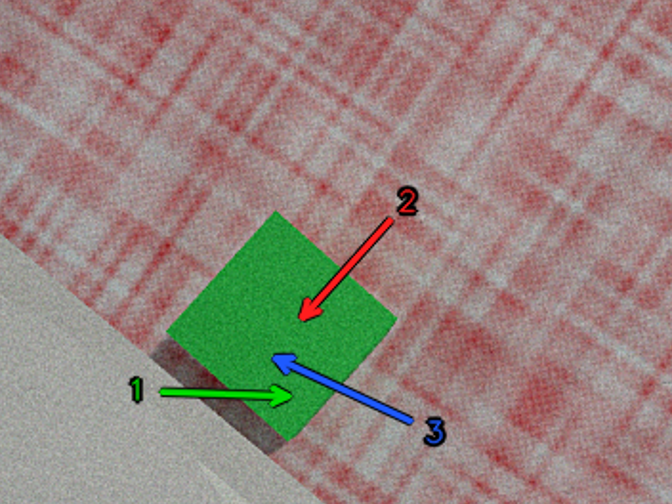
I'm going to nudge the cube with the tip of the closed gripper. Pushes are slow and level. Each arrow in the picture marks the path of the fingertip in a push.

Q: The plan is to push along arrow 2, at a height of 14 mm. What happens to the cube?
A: It slides along with almost no turn.
